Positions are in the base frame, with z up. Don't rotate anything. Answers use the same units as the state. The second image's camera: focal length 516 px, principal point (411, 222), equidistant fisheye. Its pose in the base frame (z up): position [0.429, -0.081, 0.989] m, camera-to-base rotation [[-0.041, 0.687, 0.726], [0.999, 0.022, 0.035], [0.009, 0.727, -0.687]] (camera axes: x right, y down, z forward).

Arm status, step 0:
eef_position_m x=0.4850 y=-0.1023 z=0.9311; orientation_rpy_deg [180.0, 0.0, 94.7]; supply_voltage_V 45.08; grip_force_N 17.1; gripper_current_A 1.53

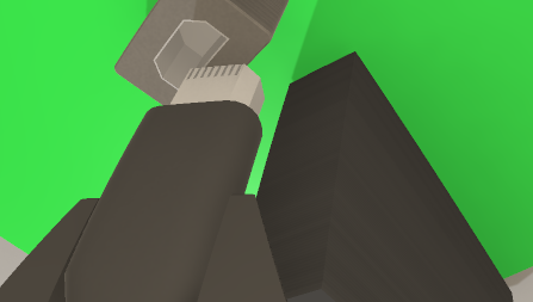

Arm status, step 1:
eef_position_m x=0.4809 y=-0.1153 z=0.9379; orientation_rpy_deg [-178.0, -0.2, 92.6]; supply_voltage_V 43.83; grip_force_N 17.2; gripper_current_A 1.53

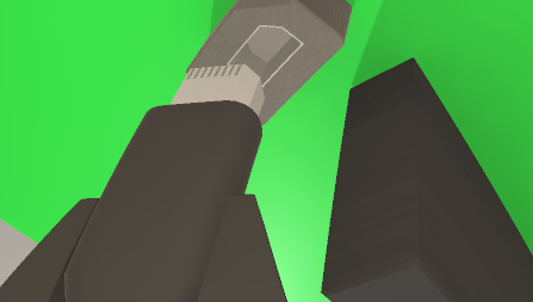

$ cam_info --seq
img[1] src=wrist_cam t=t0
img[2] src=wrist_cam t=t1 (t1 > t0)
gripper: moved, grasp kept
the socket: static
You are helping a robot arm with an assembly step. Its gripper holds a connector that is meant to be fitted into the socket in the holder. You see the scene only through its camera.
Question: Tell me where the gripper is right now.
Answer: x=0.4809 y=-0.1153 z=0.9379

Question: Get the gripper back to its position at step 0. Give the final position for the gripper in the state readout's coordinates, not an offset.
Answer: x=0.4850 y=-0.1023 z=0.9311
